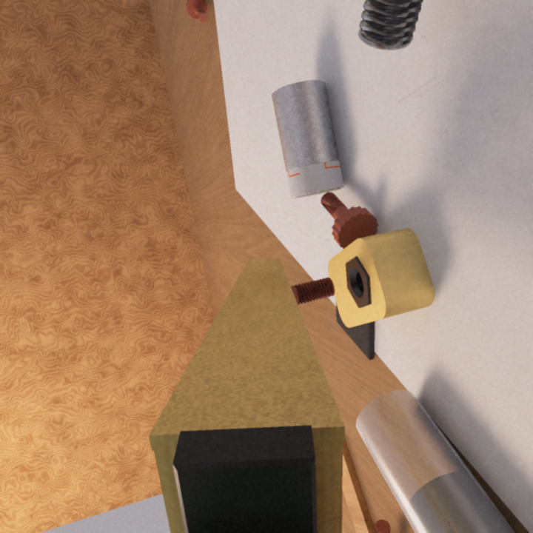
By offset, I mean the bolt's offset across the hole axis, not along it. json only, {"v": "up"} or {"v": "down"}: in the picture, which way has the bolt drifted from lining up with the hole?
{"v": "up"}

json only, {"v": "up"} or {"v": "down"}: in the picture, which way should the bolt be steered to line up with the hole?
{"v": "down"}

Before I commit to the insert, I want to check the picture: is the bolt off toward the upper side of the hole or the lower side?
It's off toward the upper side in the picture.
